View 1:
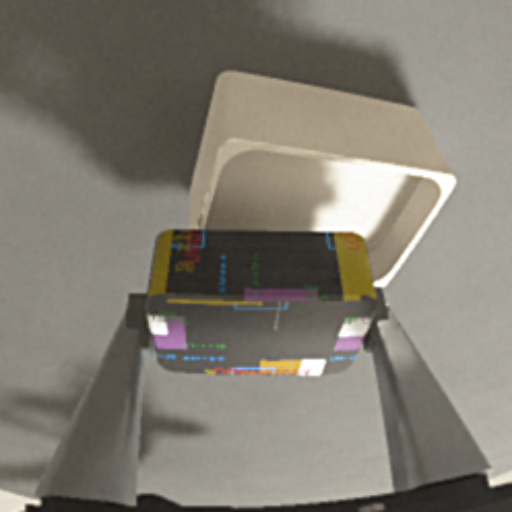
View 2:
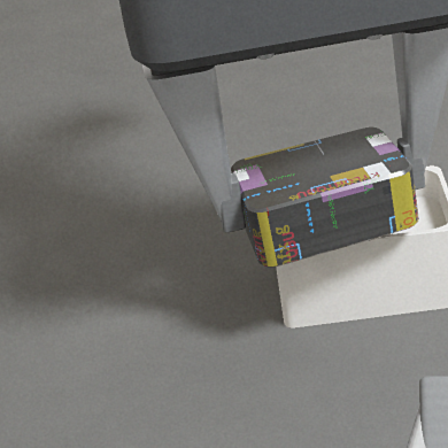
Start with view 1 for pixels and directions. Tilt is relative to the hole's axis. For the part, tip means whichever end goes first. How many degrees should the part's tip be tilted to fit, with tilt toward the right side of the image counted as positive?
-3°

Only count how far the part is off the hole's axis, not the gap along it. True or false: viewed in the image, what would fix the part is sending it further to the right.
True

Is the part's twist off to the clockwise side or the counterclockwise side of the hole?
counterclockwise

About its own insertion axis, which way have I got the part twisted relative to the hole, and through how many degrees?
Counterclockwise, through 12 degrees.

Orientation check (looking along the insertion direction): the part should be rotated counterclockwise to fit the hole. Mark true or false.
False

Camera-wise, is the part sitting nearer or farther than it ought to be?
farther
